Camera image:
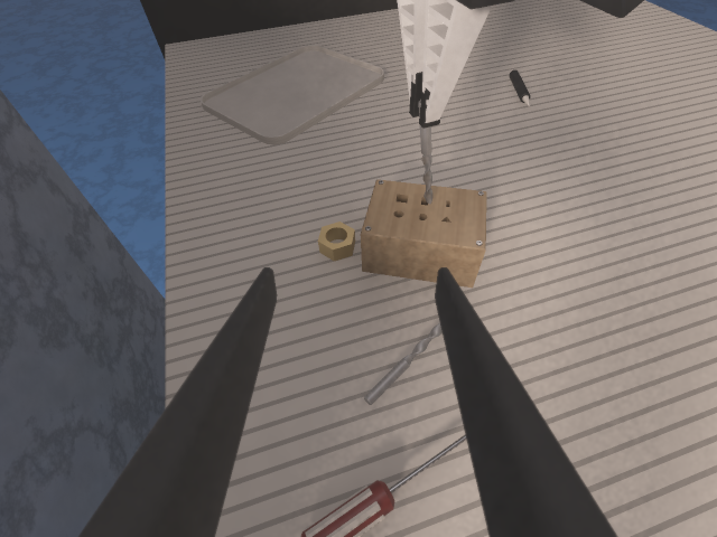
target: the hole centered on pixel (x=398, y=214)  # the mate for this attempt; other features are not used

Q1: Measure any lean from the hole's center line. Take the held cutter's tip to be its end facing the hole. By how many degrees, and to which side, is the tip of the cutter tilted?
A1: 8° to the right
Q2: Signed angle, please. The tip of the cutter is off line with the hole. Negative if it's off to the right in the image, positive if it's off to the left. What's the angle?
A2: -8°
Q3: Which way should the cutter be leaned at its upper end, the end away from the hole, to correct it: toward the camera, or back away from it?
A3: Back away from it
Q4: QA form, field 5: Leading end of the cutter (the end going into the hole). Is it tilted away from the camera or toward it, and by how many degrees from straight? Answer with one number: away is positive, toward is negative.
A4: 5°
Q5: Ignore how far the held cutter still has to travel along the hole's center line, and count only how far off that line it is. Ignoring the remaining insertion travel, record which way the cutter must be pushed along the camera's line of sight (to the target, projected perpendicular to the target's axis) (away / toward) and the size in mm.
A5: Toward, 15.9 mm
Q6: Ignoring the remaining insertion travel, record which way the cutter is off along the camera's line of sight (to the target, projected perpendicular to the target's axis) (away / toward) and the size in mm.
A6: Away, 15.9 mm
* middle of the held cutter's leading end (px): (428, 201)
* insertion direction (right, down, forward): [0.03, 0.61, 0.79]
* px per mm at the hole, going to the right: 1.2
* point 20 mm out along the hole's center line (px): (399, 195)
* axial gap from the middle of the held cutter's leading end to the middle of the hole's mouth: 0.29 cm
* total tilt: 9°
